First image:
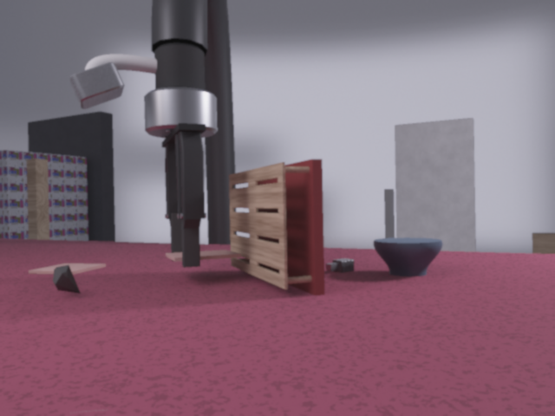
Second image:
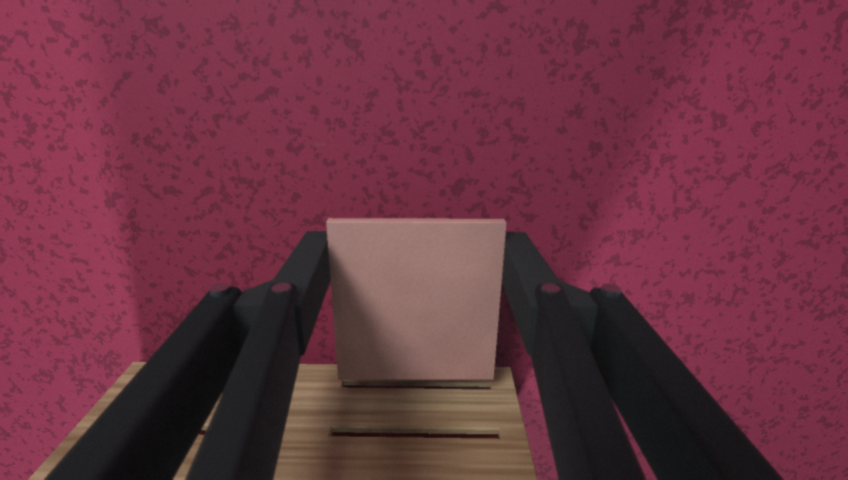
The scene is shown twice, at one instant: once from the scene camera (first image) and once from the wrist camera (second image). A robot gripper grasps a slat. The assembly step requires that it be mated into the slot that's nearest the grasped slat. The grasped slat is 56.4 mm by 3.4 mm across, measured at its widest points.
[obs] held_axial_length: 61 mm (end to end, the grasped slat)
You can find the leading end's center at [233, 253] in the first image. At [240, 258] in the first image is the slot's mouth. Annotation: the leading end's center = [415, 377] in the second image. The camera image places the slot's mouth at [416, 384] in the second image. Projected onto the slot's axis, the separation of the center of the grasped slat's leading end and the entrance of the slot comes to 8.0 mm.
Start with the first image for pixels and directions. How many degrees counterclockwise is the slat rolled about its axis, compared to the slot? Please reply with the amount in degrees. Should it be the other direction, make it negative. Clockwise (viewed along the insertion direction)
1

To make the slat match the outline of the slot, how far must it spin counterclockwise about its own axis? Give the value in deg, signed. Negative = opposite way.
-1

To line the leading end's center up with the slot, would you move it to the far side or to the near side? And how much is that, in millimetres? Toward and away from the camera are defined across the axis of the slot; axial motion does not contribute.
far side, 0.9 mm

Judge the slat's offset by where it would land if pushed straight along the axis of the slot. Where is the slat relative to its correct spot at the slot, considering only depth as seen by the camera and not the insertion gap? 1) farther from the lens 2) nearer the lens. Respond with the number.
2
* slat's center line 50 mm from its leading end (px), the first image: [182, 256]
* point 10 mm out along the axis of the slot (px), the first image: [231, 259]
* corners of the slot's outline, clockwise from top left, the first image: [232, 254], [249, 259], [249, 263], [233, 257]
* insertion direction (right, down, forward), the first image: [0.93, -0.02, 0.36]
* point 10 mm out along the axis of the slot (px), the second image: [417, 362]
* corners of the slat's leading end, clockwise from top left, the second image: [339, 374], [492, 373], [493, 379], [338, 380]
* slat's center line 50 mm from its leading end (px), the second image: [416, 253]
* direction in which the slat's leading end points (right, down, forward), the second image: [-0.01, 0.92, 0.39]
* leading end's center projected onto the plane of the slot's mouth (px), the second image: [415, 394]
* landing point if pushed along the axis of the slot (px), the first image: [240, 253]
